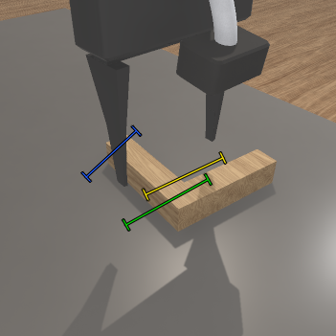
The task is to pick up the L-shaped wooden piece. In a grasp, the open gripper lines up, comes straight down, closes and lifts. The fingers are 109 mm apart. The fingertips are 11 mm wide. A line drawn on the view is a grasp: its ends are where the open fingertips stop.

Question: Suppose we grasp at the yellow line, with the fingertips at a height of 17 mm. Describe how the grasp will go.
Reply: It's held firmly, and lifts cleanly.
